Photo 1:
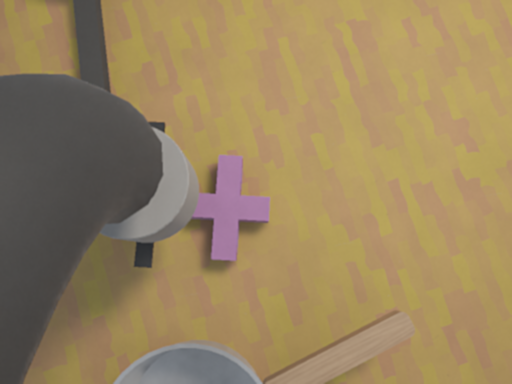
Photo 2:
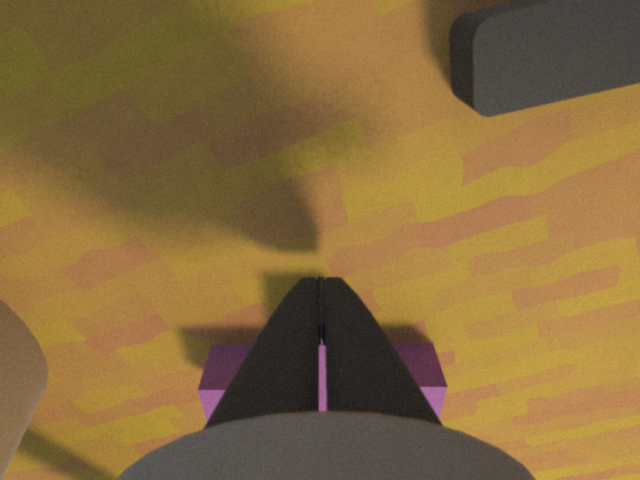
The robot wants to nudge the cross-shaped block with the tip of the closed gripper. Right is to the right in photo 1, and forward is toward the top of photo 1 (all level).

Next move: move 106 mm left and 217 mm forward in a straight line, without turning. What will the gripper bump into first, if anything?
The hammer
